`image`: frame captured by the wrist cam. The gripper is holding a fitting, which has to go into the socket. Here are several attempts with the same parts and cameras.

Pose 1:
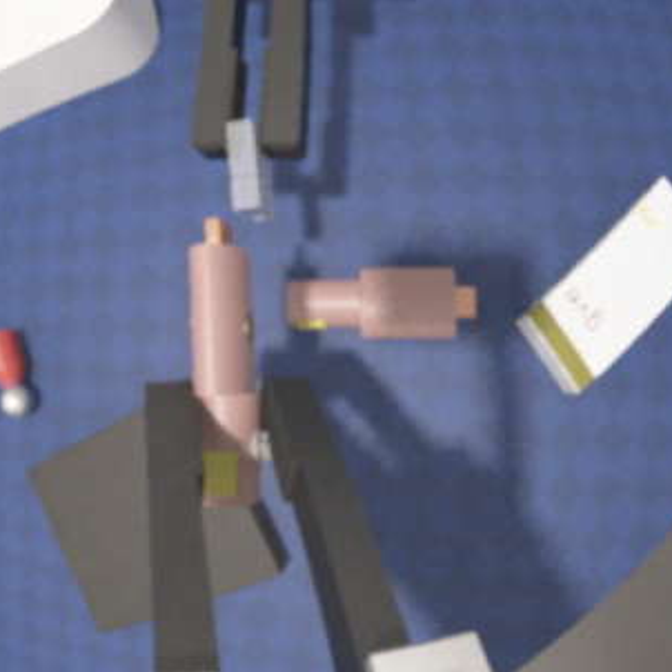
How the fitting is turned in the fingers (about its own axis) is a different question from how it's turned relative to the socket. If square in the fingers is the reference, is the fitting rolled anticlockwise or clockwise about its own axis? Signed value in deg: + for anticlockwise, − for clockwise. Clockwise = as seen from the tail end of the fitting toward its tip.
28
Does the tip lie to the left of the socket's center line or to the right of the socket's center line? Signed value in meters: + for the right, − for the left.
-0.0100
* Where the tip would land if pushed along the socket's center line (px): [218, 207]
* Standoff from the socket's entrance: 0.0043 m

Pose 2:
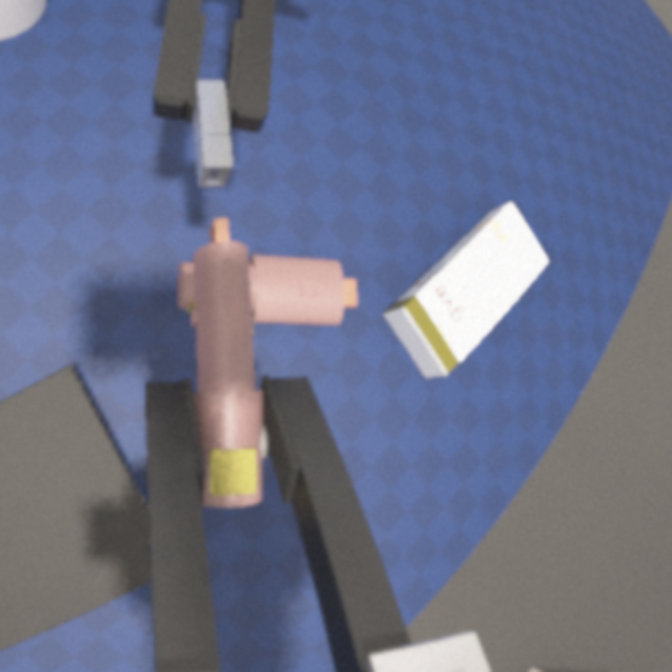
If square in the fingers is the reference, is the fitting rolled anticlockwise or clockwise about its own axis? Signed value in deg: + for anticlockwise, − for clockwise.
0
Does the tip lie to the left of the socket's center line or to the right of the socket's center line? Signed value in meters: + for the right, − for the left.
0.0000
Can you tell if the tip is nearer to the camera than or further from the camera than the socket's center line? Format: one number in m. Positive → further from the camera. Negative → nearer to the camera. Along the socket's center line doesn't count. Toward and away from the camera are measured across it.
0.0000
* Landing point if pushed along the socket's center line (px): [214, 177]
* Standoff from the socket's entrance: 0.0140 m

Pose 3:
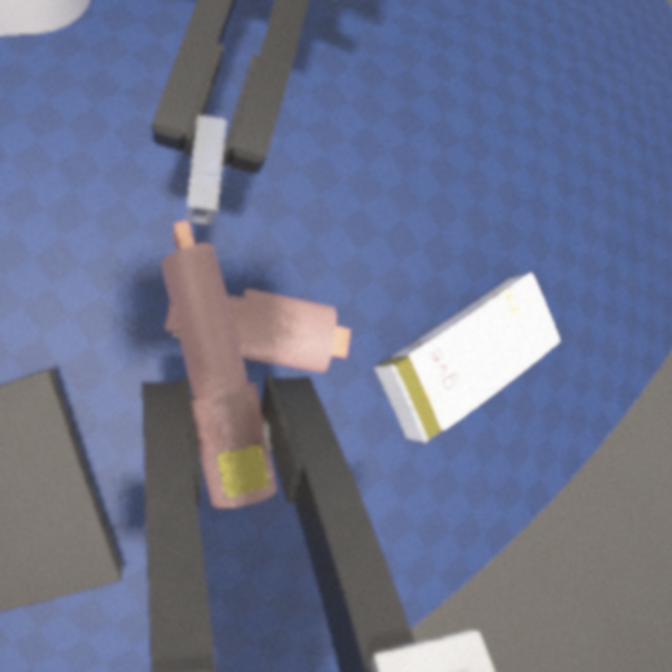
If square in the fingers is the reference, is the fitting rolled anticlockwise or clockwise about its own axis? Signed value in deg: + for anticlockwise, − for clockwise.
0
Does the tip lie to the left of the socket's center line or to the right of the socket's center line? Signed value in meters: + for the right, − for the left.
-0.0052
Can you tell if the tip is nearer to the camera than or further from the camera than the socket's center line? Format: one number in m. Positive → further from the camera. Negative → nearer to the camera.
-0.0023
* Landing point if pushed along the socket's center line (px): [181, 211]
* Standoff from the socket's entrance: 0.0047 m

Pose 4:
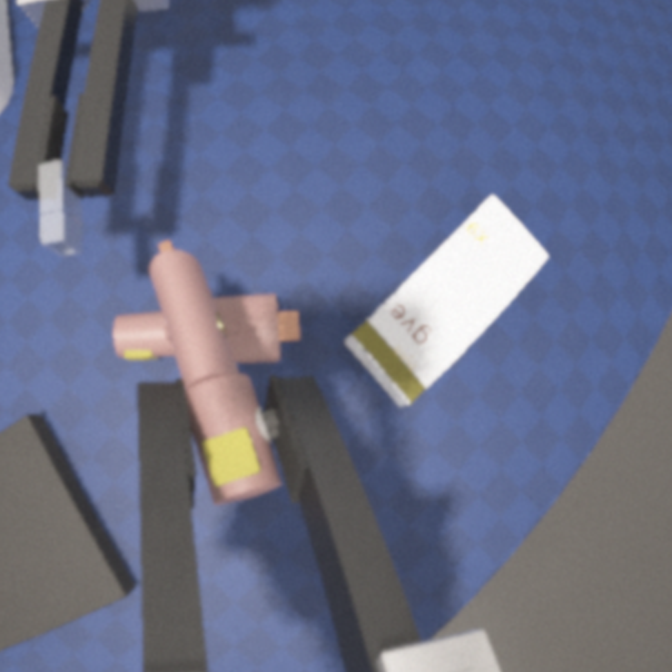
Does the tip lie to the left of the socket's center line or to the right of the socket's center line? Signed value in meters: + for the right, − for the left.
0.0324
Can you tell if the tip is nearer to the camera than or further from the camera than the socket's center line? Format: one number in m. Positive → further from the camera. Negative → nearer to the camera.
-0.0070
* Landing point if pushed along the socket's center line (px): [167, 234]
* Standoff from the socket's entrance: 0.0052 m

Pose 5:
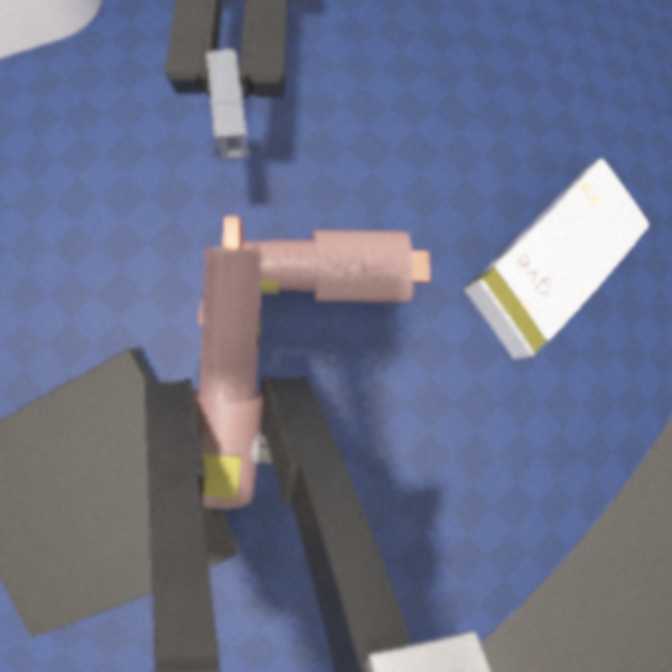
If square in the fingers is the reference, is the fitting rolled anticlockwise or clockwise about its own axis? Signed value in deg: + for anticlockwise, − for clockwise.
18
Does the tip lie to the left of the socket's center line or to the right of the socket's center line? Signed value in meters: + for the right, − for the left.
-0.0012
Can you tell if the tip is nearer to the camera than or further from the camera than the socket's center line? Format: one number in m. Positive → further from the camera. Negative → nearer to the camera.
-0.0008
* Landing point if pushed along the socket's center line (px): [228, 146]
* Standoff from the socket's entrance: 0.0212 m
